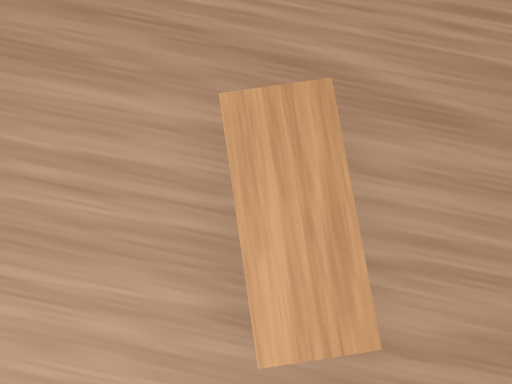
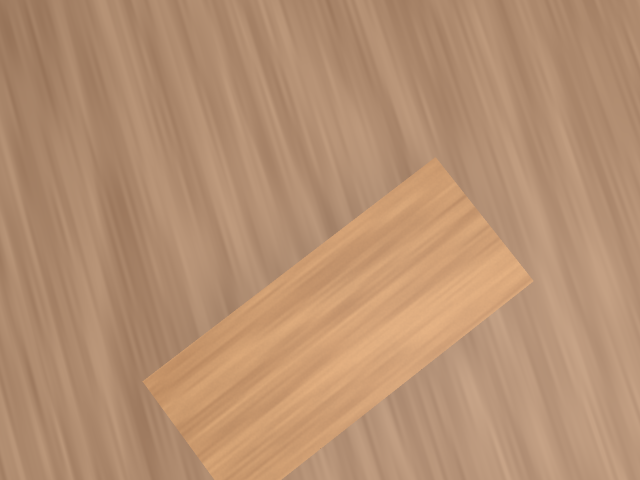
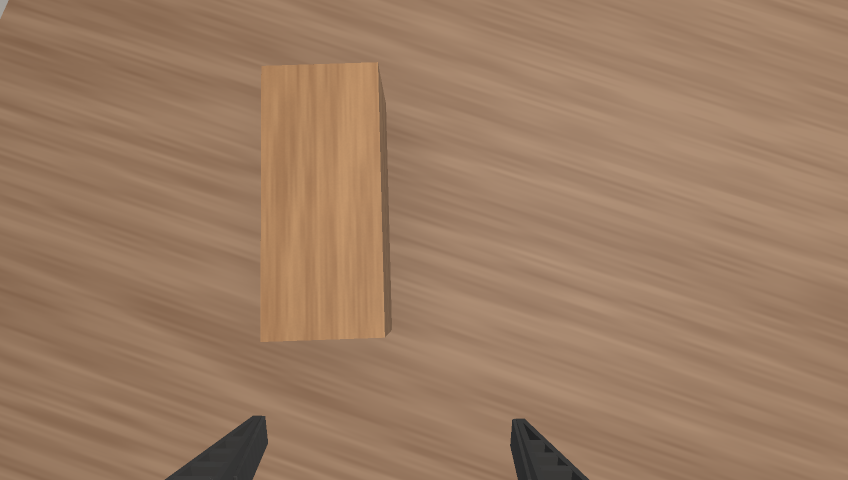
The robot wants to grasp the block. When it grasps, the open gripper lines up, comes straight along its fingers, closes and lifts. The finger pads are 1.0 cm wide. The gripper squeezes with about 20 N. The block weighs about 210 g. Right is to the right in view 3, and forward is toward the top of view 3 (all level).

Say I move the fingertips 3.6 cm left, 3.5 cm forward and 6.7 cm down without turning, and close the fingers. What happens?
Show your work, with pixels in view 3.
Open fingertips: [237, 309] and [404, 311]
Their height above the table: 4.2 cm
Way in: clear.
The fingers overlap it by 1.2 cm from their tips.
Width at the pads: 5.4 cm
Once gripped, the pads press on it head-on.
Weight: about 210 g
Center of mass: [331, 207]
The pads can hold that.
Answer: It's held firmly, and lifts cleanly.
